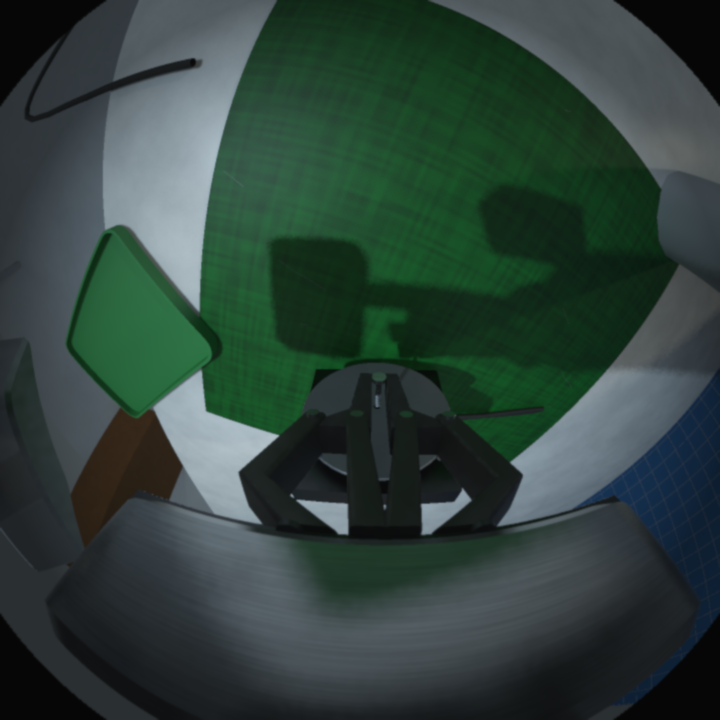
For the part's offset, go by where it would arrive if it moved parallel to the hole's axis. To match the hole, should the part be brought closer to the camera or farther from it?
Farther
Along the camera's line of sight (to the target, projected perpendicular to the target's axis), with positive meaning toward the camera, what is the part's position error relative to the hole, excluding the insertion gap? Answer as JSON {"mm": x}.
{"mm": 4}
